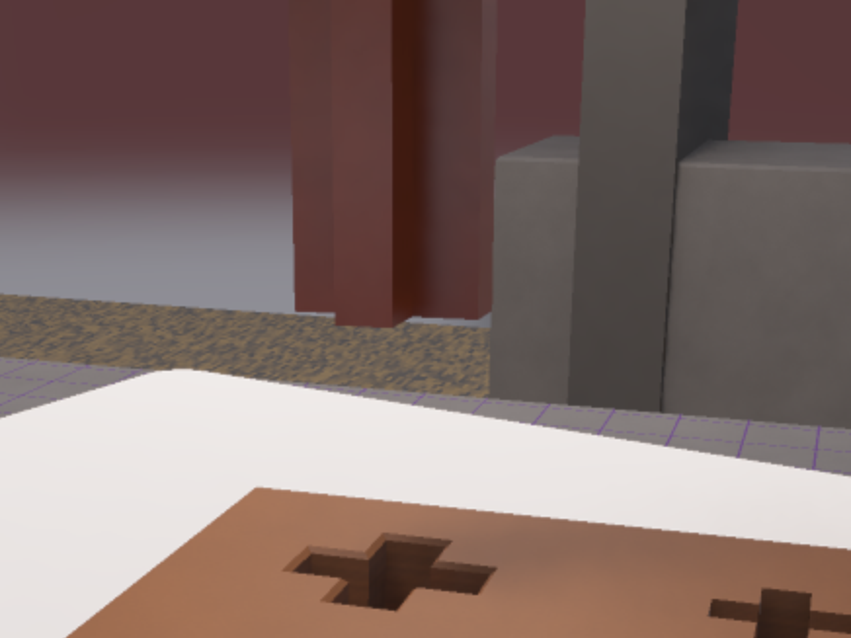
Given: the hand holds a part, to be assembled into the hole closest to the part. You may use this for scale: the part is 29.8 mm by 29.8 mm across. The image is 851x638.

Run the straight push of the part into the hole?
Yes. It's lined up and straight, so push it straight in.
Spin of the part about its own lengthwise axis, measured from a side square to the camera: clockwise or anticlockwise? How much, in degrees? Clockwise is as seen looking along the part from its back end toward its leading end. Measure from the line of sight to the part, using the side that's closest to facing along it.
Clockwise, 17 degrees
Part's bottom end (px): (393, 311)
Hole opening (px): (390, 569)
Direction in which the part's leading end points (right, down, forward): [0.01, 0.97, 0.26]
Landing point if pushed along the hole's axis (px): (390, 568)
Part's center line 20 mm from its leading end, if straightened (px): (394, 183)
